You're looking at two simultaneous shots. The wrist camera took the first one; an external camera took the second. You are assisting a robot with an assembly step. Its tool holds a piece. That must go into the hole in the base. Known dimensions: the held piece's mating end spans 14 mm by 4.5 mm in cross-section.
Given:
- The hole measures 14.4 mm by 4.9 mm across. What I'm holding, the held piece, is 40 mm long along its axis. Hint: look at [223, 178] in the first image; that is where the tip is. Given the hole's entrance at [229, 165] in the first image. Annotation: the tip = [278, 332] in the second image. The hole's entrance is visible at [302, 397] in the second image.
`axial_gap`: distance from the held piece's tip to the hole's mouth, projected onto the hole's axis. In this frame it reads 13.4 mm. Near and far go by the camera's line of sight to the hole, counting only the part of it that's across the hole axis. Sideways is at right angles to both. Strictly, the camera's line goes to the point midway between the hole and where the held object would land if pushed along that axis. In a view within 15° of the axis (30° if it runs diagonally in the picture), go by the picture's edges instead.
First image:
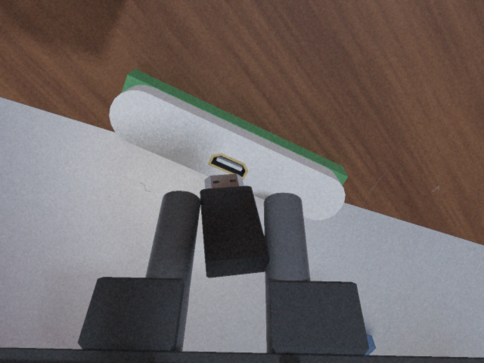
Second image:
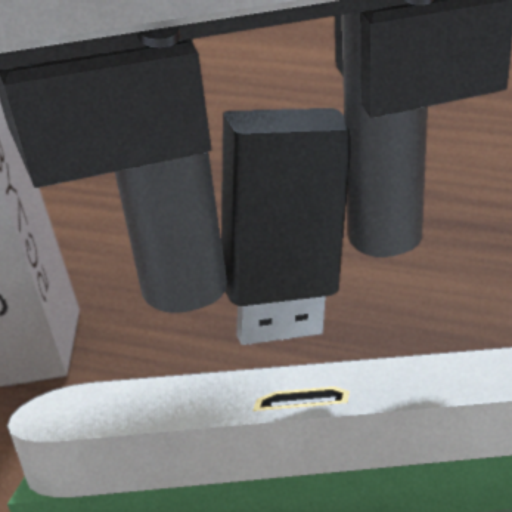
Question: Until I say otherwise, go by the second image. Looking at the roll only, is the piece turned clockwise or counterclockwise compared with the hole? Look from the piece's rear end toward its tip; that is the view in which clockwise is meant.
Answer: counterclockwise
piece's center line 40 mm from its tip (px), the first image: [237, 266]
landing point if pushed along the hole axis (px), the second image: [291, 400]
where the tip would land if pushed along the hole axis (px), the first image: [224, 164]
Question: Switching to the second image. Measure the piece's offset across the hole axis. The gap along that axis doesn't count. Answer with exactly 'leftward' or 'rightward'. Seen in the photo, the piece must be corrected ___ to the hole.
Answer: rightward
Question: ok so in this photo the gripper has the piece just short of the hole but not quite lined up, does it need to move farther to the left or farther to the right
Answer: farther to the right
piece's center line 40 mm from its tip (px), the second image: [288, 120]
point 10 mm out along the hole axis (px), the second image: [293, 348]
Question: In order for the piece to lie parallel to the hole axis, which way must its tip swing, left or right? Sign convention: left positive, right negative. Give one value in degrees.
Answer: -11
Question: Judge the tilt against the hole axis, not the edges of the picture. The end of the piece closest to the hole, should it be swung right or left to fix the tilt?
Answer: It should be swung right.
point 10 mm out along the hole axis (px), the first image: [228, 175]
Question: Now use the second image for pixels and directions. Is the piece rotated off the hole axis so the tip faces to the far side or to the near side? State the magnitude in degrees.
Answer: far side, 12°
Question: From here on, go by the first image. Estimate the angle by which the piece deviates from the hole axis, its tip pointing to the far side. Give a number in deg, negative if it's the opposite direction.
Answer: -14
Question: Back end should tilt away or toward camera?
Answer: toward
